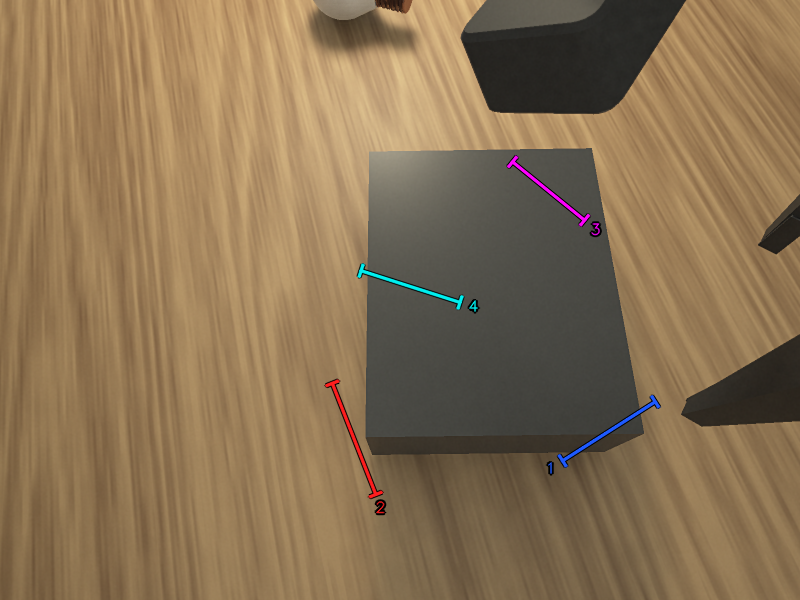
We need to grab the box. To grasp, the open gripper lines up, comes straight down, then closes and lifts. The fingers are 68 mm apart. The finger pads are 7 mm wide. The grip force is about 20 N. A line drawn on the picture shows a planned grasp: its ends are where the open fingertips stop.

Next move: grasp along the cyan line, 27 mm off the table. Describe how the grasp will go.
A finger hits the box on the way in.
